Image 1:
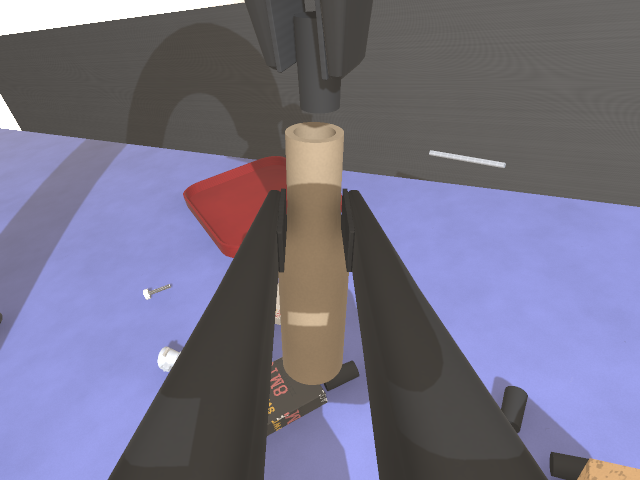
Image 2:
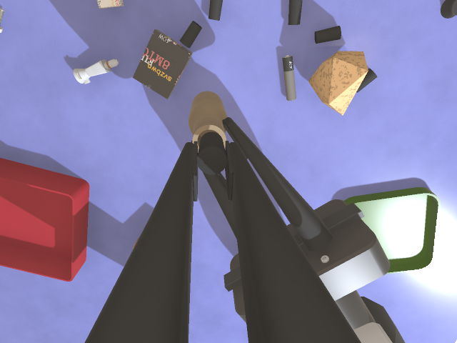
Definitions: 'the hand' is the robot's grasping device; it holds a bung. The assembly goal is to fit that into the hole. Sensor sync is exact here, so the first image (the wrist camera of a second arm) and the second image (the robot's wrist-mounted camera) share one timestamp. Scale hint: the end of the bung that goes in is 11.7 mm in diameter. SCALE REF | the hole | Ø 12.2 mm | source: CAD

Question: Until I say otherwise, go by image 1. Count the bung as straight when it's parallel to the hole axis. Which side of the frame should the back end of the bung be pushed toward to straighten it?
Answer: Right
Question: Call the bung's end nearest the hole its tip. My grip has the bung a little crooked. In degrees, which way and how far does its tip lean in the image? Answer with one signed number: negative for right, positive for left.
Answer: -1.8°
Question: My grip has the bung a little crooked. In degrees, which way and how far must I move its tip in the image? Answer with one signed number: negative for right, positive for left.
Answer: 1.8°
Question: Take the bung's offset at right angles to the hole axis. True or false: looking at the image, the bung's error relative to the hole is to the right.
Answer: True
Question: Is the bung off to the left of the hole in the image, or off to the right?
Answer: It's off to the right.
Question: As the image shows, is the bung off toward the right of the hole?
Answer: Yes
